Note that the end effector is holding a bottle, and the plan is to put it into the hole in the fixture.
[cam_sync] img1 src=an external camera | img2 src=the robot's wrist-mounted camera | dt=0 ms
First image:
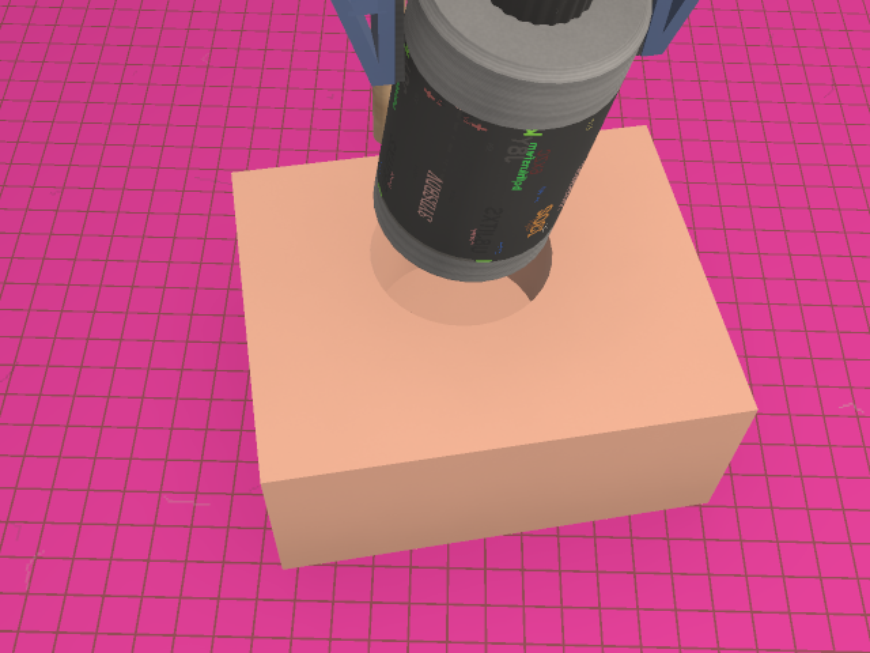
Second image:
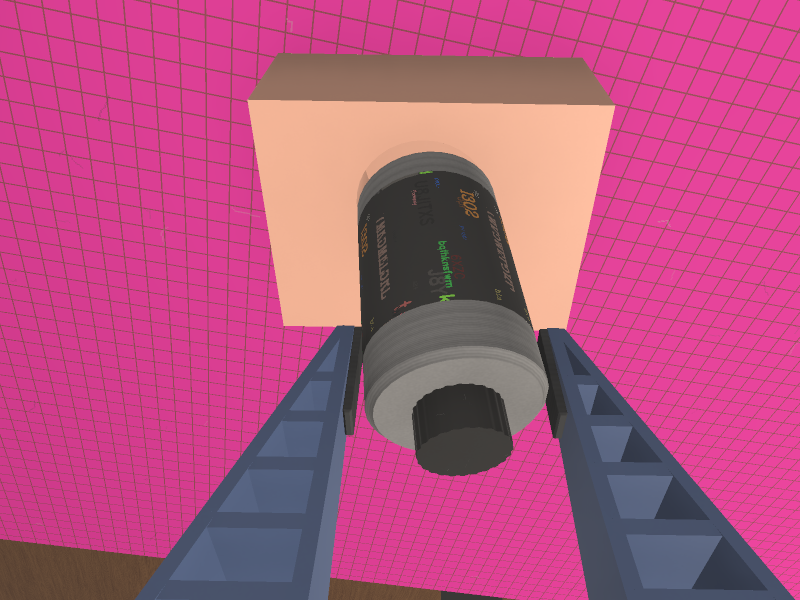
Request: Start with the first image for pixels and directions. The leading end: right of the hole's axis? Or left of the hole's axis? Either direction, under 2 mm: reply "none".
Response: none

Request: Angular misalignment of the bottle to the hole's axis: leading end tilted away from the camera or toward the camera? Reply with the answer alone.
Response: Away

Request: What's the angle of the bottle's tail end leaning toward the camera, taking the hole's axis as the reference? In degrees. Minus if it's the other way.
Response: 8

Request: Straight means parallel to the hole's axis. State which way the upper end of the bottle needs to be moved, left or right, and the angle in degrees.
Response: Left, 8 degrees

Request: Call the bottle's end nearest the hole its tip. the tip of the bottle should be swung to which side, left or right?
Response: right

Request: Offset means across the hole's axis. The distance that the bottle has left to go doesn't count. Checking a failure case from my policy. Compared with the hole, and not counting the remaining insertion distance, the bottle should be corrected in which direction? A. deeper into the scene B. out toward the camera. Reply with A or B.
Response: B

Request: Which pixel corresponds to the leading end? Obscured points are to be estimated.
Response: (462, 205)

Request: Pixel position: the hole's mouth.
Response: (461, 250)

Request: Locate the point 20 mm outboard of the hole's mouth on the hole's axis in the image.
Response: (464, 200)

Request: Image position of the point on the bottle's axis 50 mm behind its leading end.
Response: (502, 83)

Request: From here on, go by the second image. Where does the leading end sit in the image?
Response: (425, 207)

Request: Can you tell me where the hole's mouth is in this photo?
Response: (423, 203)

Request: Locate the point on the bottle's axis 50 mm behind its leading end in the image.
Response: (443, 316)

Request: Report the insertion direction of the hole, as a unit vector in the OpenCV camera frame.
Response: [0.02, -0.62, 0.78]

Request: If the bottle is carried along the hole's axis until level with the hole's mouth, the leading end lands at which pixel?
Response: (425, 191)

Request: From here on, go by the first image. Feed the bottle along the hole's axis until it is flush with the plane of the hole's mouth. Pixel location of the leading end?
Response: (461, 235)

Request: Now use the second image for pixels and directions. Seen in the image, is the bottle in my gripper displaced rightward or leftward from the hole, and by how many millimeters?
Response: Rightward, 1 mm

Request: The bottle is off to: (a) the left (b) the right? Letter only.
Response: b
